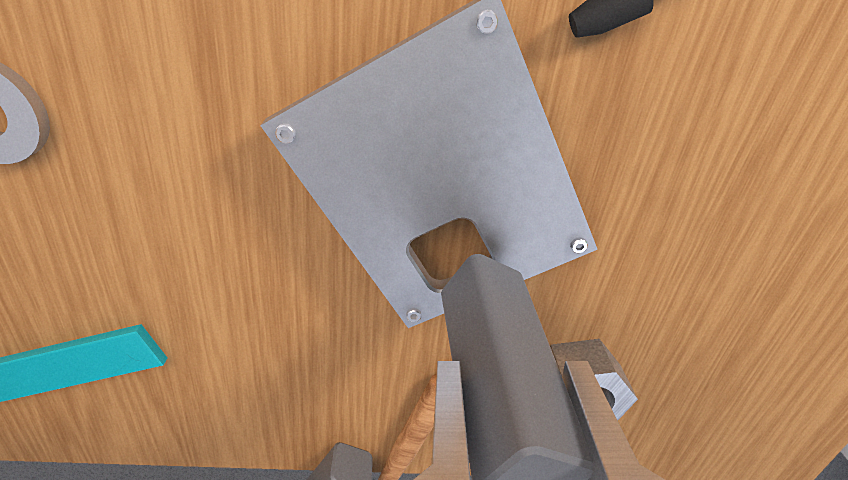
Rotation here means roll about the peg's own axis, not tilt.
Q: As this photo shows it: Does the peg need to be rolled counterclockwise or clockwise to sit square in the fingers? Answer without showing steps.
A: Counterclockwise
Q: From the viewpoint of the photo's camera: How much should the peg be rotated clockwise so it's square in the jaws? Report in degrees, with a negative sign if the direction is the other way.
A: -31
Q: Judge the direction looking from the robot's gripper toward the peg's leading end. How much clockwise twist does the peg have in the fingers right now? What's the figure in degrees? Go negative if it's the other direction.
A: 31
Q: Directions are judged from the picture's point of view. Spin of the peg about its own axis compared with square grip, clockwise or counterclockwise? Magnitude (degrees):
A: Clockwise, 31°
